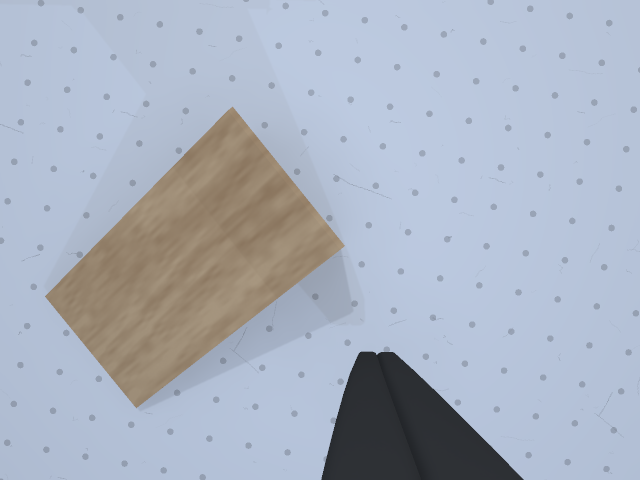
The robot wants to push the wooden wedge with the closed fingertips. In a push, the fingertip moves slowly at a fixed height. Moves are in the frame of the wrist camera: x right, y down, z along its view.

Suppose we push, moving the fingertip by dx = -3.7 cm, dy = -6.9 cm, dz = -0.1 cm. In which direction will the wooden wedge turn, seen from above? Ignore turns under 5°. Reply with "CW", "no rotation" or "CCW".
CCW

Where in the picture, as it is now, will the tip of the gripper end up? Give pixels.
[279, 182]

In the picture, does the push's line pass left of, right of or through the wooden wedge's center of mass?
Right of it

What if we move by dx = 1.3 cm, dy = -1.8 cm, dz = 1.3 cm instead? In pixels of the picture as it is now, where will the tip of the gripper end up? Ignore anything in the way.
[403, 309]
